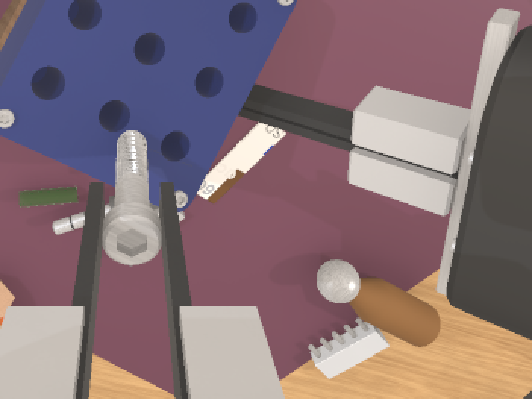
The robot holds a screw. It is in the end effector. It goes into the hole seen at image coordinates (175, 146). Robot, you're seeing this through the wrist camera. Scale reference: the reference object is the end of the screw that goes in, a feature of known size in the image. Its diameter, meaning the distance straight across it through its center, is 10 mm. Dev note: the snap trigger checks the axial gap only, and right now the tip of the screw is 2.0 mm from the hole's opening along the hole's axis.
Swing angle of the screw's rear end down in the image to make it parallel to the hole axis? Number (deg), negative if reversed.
-13
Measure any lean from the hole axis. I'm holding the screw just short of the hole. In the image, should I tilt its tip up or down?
Down
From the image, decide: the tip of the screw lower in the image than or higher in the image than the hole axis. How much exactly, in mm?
higher, 3.2 mm
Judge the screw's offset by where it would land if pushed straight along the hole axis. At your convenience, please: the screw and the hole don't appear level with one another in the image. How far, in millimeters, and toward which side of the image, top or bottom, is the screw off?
Toward the top, 3.2 mm
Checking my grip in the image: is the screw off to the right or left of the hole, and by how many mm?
Left, 16.5 mm
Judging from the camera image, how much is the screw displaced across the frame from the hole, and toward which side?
16.5 mm toward the left
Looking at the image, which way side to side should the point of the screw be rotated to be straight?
Left
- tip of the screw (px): (131, 142)
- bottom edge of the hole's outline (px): (175, 161)
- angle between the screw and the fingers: 7 degrees
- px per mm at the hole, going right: 2.7
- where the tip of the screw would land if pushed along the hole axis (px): (130, 141)
